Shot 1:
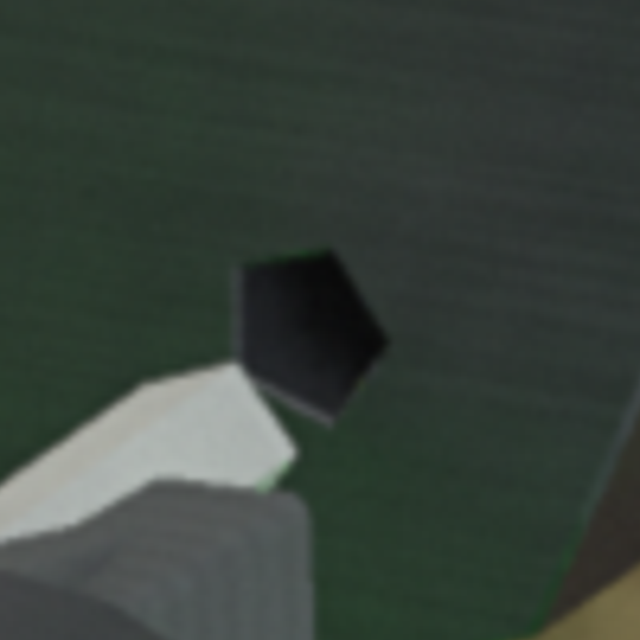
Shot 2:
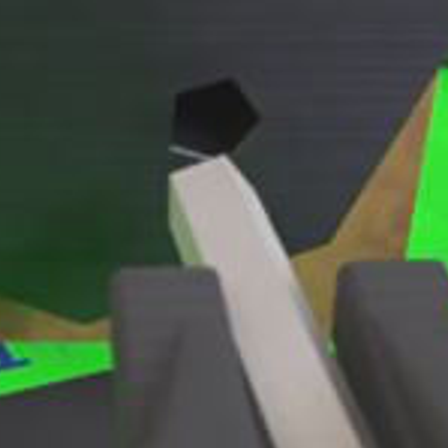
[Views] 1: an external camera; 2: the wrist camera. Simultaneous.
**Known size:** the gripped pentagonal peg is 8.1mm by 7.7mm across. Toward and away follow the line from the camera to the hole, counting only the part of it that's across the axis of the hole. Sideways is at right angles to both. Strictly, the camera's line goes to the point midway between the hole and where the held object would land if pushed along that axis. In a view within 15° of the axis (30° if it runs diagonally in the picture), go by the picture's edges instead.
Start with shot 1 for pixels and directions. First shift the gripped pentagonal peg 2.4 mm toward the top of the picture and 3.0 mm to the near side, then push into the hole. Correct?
Not yet. Swing the gripped pentagonal peg's rear end 3 deg toward the top of the picture and 4 deg to the far side, pivoting on its tip. Roll it 2 deg clockwise, as seen from its rear end. Then make that move, and guide it straight in.
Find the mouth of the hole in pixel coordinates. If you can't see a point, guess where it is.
(304, 331)
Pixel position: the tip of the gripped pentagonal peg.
(212, 443)
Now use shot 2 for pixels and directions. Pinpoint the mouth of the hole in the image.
(212, 121)
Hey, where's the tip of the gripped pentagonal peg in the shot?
(208, 196)
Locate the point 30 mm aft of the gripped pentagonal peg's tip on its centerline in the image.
(295, 401)
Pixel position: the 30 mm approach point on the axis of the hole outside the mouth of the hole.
(261, 303)
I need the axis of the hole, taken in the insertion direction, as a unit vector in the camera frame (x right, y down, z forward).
[0.00, -0.53, 0.85]
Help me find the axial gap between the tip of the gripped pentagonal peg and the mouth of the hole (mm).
7.4 mm
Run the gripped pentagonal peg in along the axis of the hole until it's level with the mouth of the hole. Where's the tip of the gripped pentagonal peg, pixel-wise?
(198, 157)
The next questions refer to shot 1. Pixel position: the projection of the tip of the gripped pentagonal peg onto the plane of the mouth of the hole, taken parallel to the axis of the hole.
(285, 401)
